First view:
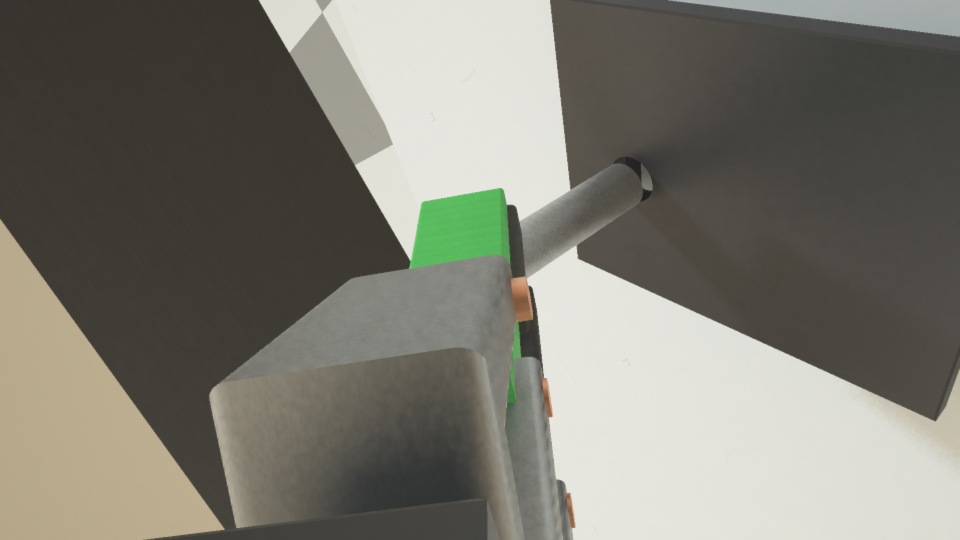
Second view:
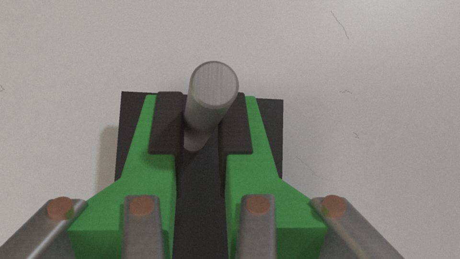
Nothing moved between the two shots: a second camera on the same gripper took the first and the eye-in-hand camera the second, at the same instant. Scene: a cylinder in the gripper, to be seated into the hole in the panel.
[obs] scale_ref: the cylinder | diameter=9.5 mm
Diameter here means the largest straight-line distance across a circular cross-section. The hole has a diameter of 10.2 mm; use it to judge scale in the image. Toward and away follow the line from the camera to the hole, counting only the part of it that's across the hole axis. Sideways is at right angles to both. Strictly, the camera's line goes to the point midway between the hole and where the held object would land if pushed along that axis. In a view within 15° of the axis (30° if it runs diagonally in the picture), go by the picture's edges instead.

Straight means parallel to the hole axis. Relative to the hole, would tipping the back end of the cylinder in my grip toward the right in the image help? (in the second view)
No
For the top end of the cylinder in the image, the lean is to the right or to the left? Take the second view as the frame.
right
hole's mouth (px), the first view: (631, 179)
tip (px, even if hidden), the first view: (625, 184)
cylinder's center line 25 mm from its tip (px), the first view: (540, 238)
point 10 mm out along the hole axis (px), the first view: (600, 202)
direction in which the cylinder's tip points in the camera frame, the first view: [0.73, -0.46, 0.50]
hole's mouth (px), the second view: (193, 139)
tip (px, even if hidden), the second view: (193, 139)
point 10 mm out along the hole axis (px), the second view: (192, 136)
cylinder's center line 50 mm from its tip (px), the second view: (203, 113)
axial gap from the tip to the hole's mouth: 2 mm
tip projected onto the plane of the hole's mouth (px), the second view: (193, 139)
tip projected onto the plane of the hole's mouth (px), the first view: (631, 179)
